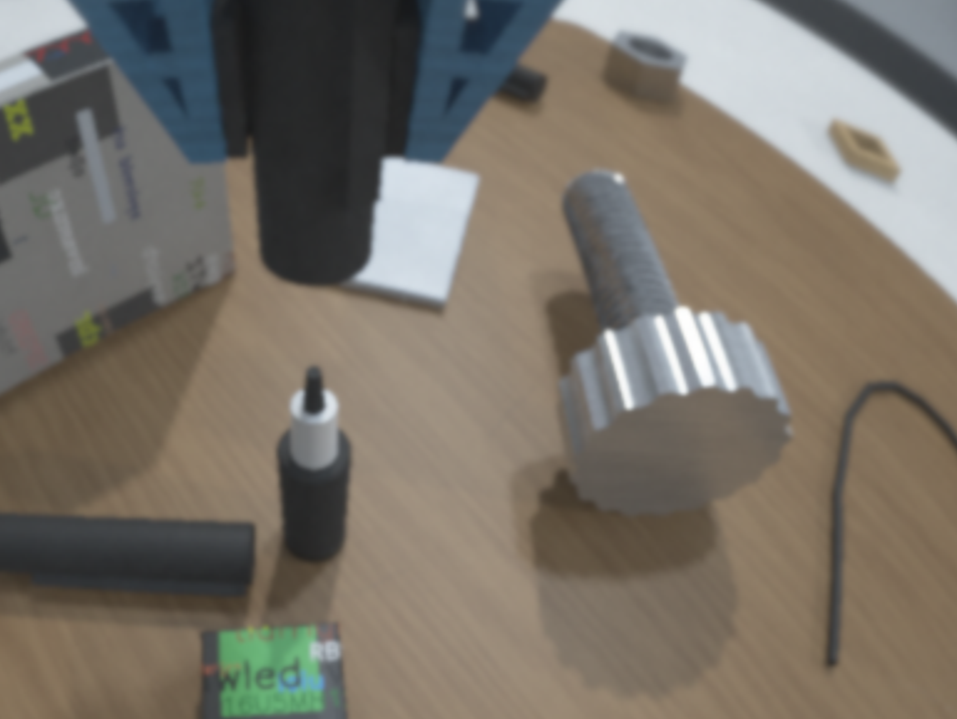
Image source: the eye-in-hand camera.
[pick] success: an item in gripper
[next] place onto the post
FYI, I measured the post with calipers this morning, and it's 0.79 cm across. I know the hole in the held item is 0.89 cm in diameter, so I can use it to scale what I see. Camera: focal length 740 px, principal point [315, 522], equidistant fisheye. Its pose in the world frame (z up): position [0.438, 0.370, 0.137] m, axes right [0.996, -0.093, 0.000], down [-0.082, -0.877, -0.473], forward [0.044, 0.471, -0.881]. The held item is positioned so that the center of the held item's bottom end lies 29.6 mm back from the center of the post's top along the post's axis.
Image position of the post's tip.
[313, 371]

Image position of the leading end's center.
[315, 251]

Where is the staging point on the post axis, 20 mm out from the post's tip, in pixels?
[313, 271]

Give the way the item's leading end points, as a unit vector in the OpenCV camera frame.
[0.00, 0.47, 0.88]

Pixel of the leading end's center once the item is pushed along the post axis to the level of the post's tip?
[315, 409]

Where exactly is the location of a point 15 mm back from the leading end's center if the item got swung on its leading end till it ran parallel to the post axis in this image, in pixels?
[315, 138]

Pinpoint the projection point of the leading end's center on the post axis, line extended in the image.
[313, 212]

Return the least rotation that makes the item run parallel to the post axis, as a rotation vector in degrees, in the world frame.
[0, 0, 0]

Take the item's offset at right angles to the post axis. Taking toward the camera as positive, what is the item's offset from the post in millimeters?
7 mm

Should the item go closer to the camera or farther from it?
Farther

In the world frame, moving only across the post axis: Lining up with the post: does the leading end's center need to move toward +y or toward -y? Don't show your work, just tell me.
+y
